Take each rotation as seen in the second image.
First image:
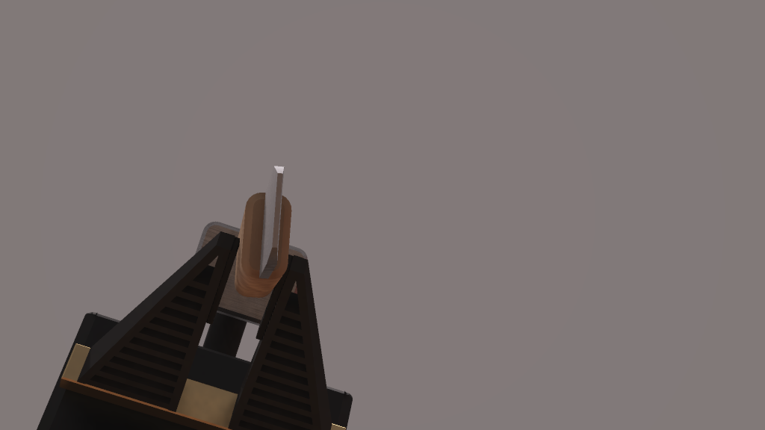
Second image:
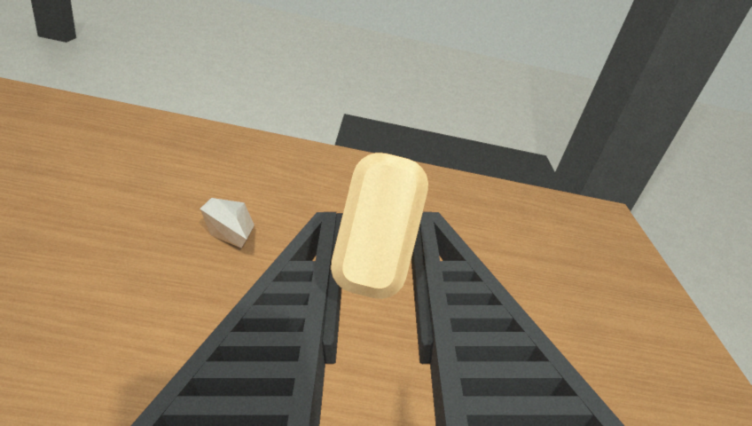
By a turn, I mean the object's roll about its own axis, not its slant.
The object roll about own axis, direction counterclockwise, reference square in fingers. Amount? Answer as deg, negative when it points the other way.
-13.8
